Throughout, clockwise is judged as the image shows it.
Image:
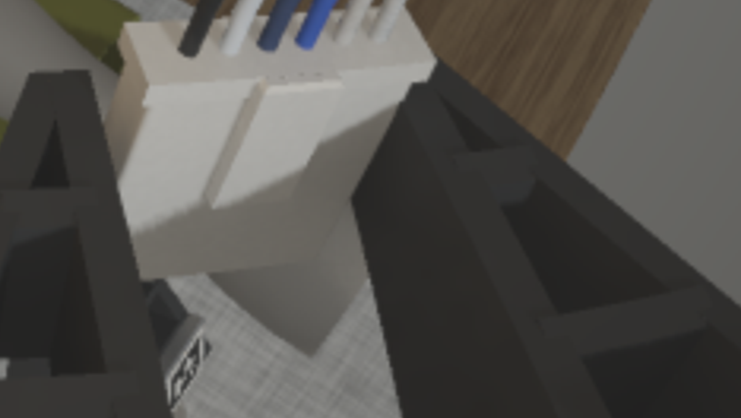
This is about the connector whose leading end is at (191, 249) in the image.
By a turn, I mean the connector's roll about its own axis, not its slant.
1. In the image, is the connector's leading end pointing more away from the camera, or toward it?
Away
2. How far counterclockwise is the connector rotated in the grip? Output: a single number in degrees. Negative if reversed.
+6.9
